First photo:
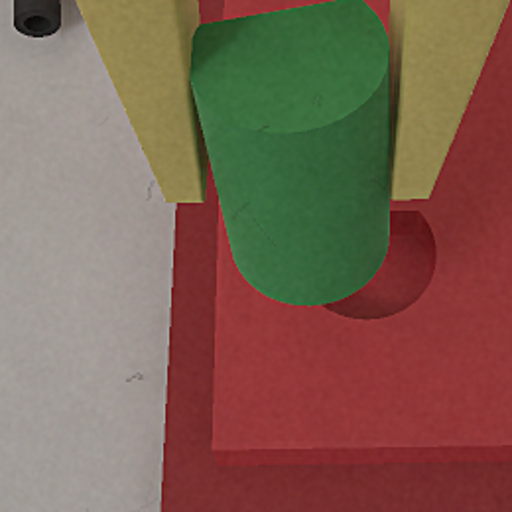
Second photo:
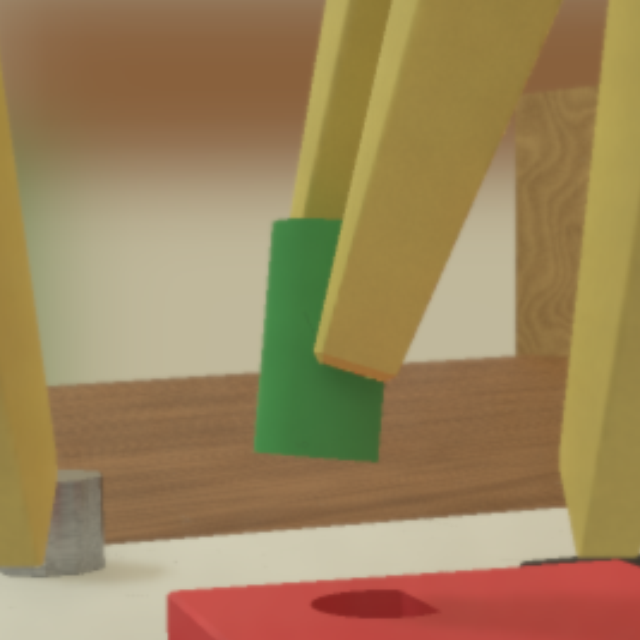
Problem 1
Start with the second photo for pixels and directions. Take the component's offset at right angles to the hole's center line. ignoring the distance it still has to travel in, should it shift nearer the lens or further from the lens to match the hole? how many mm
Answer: nearer the lens, 6 mm

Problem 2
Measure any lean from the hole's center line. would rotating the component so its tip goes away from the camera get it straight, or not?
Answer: yes

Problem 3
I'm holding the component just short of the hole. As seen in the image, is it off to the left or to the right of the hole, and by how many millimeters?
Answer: To the left, 10 mm

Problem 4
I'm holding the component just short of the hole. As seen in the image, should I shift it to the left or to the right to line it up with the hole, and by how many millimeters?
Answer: To the right, 10 mm

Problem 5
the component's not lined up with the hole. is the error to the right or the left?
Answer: to the left

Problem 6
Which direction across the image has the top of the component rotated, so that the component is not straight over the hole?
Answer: Right

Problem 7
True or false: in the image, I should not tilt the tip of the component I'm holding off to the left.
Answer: True
